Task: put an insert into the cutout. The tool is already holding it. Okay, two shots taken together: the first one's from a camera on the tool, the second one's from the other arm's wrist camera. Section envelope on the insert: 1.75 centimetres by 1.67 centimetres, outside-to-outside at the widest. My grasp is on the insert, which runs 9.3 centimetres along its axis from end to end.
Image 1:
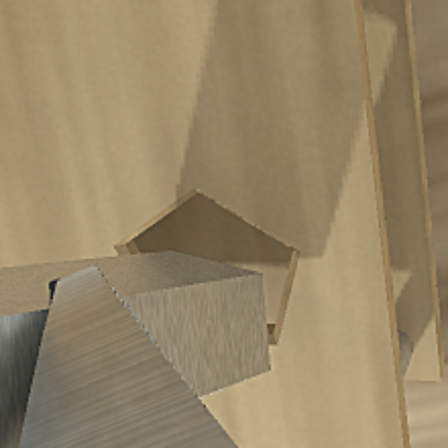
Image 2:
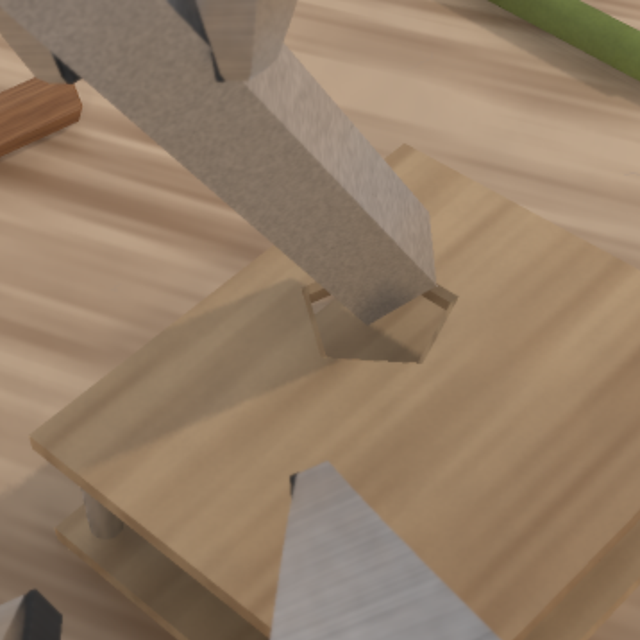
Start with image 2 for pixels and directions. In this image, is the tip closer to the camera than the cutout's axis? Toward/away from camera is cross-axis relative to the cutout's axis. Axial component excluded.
no

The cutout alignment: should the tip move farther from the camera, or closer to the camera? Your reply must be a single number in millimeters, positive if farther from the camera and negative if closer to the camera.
-2.1

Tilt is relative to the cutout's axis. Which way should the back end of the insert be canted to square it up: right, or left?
It should be canted right.

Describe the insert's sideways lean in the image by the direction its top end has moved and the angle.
Left, 21°

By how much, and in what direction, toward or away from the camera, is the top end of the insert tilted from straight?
24° toward the camera

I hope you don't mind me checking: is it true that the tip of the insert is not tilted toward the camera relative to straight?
Yes

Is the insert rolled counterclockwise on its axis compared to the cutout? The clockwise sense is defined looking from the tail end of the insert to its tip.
yes

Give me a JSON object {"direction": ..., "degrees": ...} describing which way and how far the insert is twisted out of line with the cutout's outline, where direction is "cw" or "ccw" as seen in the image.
{"direction": "ccw", "degrees": 24}
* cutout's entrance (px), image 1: x=209, y=275
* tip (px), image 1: x=201, y=326
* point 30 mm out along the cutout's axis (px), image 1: x=128, y=437
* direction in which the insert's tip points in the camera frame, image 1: [0.38, -0.03, 0.92]
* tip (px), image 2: x=381, y=262
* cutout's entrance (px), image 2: x=377, y=310
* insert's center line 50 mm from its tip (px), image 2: x=215, y=96
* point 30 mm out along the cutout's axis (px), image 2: x=381, y=141
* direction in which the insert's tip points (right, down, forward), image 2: [0.47, 0.22, 0.85]
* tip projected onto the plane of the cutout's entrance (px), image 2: x=380, y=300
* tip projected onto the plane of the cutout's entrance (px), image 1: x=219, y=288

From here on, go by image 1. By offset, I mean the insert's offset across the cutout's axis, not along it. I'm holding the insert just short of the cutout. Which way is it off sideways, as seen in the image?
Right.

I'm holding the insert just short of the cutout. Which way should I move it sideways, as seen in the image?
Left.

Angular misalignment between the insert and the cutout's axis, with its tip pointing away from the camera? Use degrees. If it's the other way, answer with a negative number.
29
